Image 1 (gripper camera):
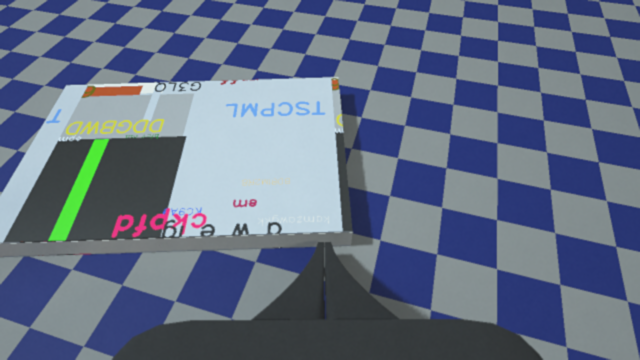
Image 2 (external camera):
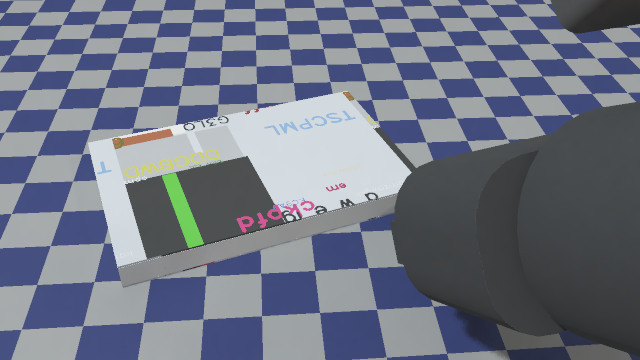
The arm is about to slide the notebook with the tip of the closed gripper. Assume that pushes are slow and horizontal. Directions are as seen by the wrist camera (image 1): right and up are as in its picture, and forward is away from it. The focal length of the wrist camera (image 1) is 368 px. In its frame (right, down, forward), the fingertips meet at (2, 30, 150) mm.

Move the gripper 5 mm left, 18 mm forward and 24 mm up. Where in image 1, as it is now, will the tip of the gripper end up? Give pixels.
(313, 193)

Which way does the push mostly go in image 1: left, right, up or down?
up

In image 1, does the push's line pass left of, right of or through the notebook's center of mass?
Right of it

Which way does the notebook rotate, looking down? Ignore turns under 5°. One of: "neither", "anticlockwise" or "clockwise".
anticlockwise
